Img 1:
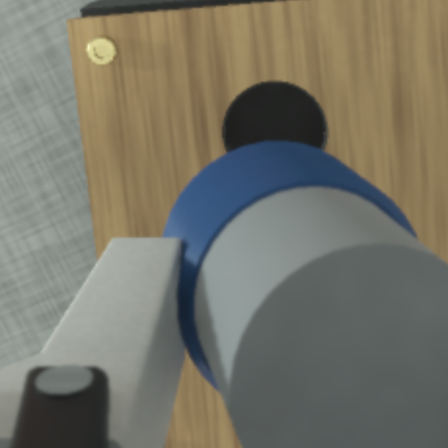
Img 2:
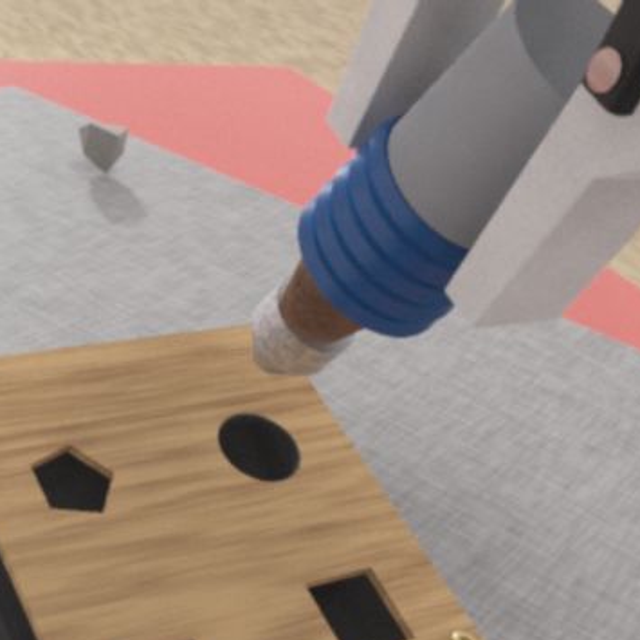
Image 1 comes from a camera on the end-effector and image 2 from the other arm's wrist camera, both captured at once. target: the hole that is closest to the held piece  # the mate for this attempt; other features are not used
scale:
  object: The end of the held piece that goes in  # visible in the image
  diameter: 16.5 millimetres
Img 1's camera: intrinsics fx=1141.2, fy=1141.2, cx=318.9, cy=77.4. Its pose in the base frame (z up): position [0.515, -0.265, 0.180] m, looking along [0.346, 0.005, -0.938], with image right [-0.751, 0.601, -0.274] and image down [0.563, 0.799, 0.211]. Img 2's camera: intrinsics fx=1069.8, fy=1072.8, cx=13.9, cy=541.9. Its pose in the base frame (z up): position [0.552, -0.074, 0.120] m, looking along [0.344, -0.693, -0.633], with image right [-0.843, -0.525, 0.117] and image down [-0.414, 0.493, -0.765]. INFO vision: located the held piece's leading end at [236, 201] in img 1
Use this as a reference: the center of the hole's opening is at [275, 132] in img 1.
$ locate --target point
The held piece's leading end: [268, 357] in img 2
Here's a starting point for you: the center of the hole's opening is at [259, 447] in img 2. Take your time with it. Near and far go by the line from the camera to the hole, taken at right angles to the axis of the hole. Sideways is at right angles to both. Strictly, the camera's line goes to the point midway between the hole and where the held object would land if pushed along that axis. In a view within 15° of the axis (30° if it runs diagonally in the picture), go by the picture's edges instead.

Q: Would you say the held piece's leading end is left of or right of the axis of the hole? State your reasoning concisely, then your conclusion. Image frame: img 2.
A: Tip at [268, 357], hole at [259, 447]
Gap along the axis ≈ 21.0 mm
Pushed straight in, it lands at [226, 429]
Its miss has a component of 37.3 px left
Scale that way ≈ 4.95 px/mm
Offset = 37.3 / 4.95 = 7.5 mm
So: left
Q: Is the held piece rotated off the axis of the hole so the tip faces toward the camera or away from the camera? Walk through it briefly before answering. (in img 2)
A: If it were straight, the held piece would be seen about 52° from end-on
It's seen about 47° from end-on
Its back end leans 52 - 47 = 5° toward the camera, so its tip points away from the camera
So: away
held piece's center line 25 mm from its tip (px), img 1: [266, 242]
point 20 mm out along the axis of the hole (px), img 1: [270, 164]
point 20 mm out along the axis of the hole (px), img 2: [302, 379]
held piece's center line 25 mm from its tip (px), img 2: [351, 280]
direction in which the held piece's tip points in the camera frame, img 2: [-0.36, 0.37, 0.86]
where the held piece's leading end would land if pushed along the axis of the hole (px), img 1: [244, 164]
